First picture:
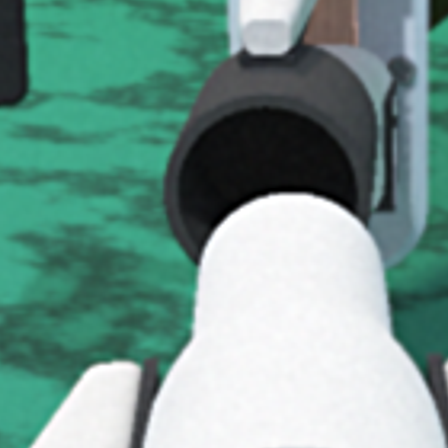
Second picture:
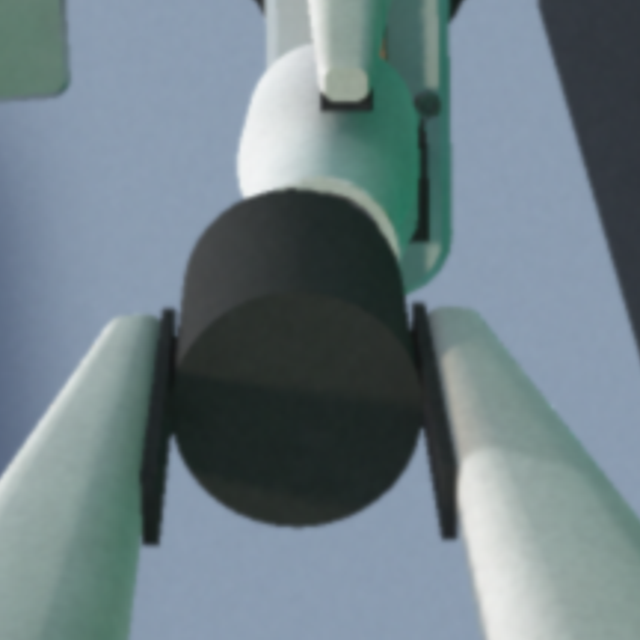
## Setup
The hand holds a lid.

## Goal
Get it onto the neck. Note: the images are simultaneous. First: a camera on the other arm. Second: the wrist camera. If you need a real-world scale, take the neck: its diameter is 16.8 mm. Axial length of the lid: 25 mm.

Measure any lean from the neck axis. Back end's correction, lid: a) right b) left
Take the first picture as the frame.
b
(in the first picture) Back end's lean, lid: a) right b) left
a
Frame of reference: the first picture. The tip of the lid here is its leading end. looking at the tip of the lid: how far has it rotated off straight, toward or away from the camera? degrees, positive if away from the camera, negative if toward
-3°
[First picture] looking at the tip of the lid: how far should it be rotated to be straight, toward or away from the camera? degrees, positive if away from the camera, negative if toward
+3°
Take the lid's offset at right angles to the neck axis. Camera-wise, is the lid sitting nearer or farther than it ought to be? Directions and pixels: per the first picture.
nearer
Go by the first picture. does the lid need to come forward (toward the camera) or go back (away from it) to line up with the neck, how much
back, 2.1 mm
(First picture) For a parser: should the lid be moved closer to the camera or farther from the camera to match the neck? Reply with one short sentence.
It should be moved farther from the camera.
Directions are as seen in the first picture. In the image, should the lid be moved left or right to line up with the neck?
Right
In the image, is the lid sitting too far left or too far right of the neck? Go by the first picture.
Left
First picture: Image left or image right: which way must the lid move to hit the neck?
Image right
